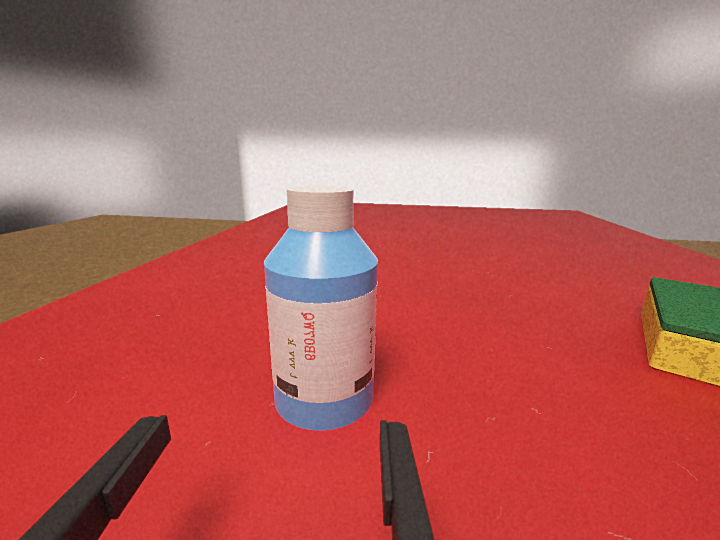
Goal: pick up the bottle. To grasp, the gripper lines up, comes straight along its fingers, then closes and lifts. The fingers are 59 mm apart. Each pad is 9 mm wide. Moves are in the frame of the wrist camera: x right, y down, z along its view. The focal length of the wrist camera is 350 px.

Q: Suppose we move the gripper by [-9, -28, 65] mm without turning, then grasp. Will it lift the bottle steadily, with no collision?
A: No
